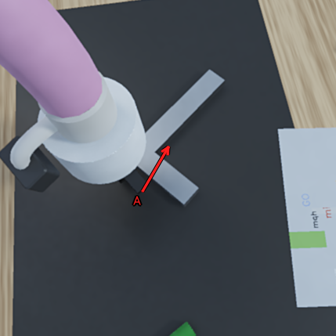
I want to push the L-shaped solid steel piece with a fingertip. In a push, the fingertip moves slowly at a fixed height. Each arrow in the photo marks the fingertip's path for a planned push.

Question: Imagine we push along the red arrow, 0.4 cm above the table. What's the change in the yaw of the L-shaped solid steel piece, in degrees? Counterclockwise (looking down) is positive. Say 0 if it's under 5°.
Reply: 0
